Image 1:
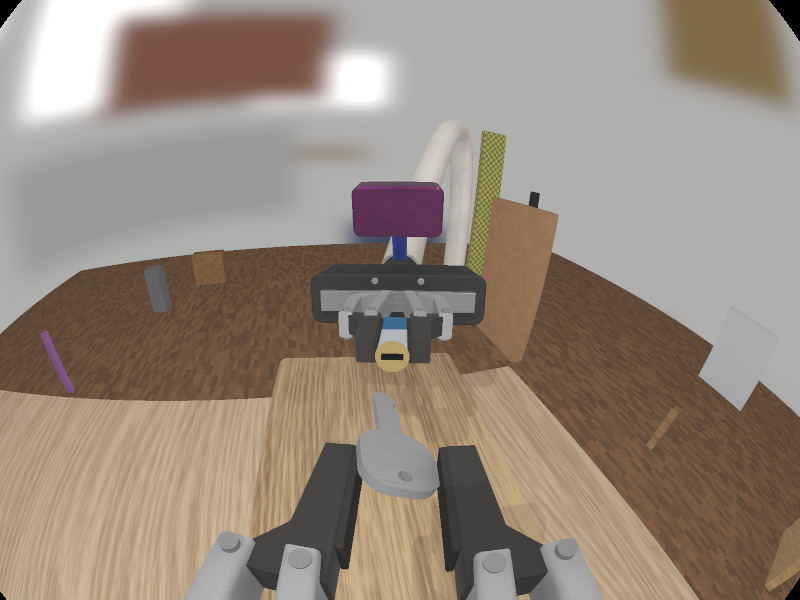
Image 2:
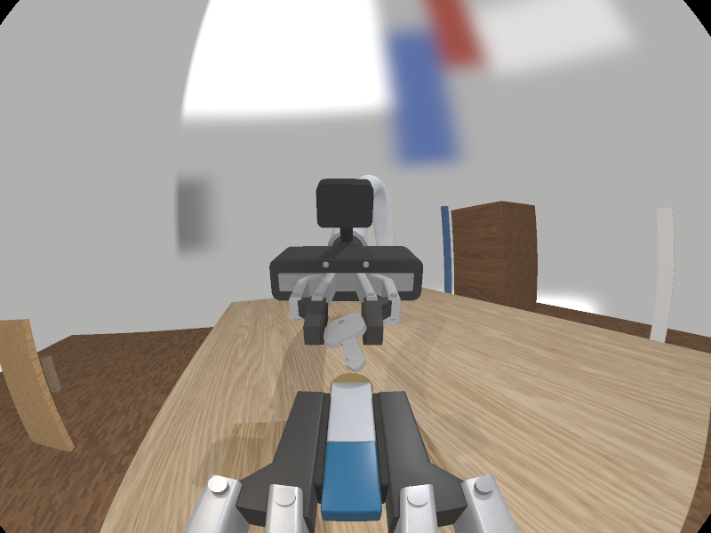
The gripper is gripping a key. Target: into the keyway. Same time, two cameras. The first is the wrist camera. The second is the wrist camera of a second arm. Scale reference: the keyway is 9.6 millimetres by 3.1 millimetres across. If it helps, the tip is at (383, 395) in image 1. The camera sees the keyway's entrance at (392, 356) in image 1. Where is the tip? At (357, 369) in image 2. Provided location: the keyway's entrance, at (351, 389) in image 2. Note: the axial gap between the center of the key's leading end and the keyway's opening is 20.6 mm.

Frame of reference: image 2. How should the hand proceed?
Swing the key's rear end 10.3 degrees right, pivoting on its tip. Twist it 23.7 degrees counterclockwise, as seen from its rear end. Move the key 0.002 m left and 0.007 m to the near side. Then guide it straight in.
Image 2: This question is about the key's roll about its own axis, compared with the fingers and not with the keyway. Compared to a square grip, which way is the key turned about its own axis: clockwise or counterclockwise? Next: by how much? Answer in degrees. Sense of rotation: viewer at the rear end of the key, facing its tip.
Clockwise, 23.7 degrees
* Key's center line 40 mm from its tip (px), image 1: (400, 471)
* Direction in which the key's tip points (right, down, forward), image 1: [-0.15, -0.27, 0.95]
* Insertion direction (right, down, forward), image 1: [0.03, -0.27, 0.96]
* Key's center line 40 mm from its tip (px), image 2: (343, 326)
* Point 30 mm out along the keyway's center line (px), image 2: (351, 345)
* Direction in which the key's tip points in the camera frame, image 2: [0.18, 0.28, -0.94]
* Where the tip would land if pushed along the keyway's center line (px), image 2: (358, 403)
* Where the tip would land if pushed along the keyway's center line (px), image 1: (386, 370)
